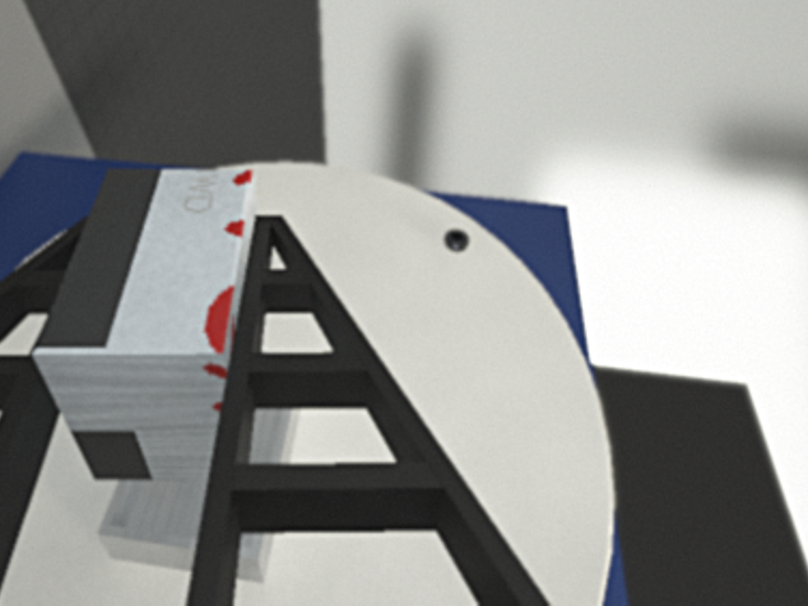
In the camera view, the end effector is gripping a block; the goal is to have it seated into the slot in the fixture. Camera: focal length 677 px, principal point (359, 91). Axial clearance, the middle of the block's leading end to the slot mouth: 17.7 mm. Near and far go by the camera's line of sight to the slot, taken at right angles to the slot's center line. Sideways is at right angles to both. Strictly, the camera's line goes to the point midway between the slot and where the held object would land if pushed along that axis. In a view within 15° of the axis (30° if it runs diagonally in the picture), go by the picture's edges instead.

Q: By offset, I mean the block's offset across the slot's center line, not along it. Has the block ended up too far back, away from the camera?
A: No

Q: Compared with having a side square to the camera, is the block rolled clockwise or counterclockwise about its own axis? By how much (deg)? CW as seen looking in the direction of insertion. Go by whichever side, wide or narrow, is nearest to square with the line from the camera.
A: Clockwise, 22.9°

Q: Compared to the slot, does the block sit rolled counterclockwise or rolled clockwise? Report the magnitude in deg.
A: Counterclockwise, 8.5°

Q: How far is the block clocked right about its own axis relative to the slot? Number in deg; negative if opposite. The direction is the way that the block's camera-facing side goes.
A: 8.5
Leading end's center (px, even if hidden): (191, 381)
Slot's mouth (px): (210, 436)
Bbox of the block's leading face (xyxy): [99, 303, 264, 478]
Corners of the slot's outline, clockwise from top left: (178, 347), (294, 362), (251, 547), (110, 525)
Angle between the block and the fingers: 87.5°
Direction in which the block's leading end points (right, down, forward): [-0.01, 0.80, 0.60]
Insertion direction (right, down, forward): [0.00, 0.80, 0.60]
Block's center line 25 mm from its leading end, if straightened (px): (158, 262)
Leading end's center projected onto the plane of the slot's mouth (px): (208, 444)
